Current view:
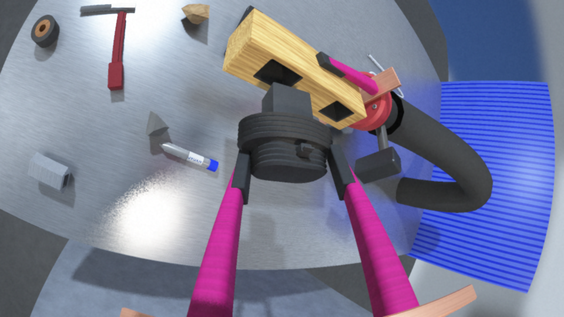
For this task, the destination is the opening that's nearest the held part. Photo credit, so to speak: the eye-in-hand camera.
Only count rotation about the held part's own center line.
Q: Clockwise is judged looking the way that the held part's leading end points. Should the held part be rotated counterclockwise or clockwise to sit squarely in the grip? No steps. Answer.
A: counterclockwise
